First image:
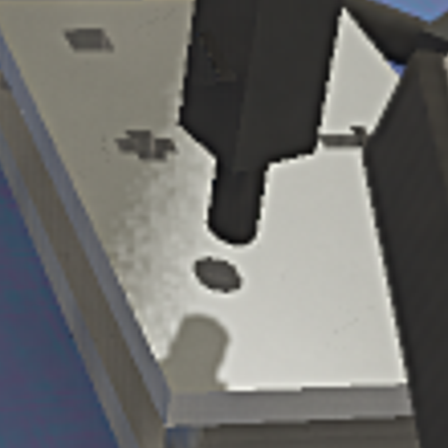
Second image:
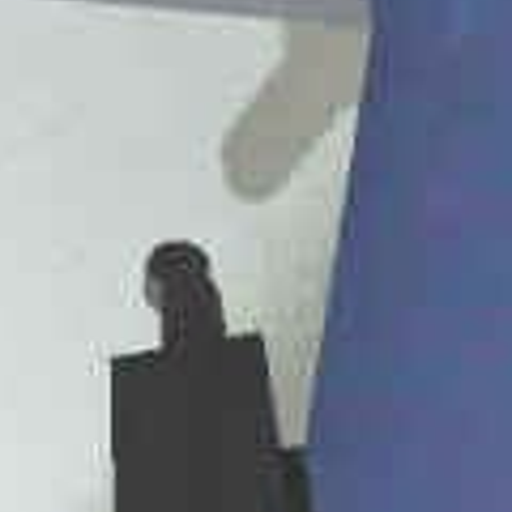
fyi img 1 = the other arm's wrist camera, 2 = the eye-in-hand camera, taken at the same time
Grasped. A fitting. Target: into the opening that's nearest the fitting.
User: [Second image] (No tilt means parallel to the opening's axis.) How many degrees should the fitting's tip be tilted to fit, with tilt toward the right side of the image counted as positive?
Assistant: 3°
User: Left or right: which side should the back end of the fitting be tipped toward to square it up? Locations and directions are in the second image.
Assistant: Left
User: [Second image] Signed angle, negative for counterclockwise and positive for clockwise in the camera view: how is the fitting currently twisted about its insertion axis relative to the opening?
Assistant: -15°
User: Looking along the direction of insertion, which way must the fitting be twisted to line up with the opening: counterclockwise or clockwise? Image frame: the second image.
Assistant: clockwise
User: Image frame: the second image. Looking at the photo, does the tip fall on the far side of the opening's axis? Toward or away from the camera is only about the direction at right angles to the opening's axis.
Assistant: No
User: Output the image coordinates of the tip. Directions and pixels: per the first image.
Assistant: (231, 231)
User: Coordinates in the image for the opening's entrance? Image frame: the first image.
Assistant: (217, 274)
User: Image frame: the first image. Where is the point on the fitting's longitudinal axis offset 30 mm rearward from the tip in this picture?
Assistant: (262, 37)
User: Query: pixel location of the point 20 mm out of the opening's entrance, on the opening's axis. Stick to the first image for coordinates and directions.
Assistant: (244, 154)
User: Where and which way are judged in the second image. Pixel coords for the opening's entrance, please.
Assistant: (177, 280)
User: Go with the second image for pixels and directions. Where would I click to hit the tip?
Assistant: (191, 307)
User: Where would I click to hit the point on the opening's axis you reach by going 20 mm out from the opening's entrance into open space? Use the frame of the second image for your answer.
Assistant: (172, 407)
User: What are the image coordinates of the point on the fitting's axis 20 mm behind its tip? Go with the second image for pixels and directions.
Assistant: (201, 446)
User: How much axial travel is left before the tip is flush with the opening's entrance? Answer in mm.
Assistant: 10 mm
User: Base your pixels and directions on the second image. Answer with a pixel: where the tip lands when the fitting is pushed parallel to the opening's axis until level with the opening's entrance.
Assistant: (193, 246)
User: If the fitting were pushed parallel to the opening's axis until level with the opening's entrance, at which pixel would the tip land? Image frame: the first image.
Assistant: (217, 290)
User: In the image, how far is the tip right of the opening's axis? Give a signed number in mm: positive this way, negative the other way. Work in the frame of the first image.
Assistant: 0
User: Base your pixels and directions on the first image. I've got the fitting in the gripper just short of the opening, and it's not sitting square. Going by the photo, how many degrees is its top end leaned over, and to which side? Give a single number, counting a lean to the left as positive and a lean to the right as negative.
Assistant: 3°
